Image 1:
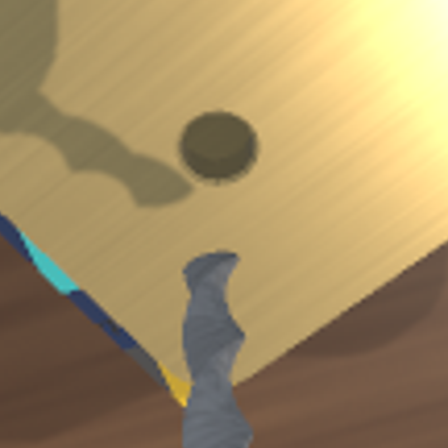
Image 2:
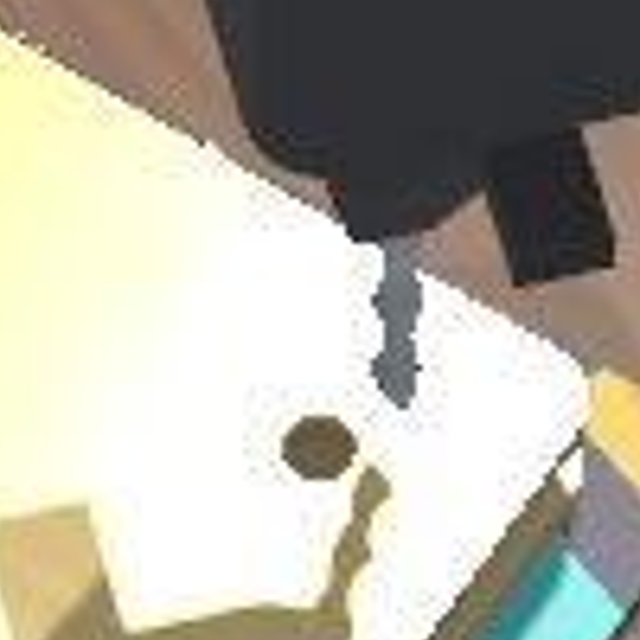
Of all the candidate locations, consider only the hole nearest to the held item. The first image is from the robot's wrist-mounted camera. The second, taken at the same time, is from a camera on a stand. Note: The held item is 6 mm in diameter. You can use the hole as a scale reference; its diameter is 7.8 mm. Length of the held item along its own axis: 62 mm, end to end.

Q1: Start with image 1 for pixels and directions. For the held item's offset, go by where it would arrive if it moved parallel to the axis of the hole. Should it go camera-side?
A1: Yes.
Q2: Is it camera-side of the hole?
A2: No.
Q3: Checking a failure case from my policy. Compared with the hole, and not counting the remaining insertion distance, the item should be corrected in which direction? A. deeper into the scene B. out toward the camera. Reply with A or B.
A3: B
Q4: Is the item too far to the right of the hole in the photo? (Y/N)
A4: N
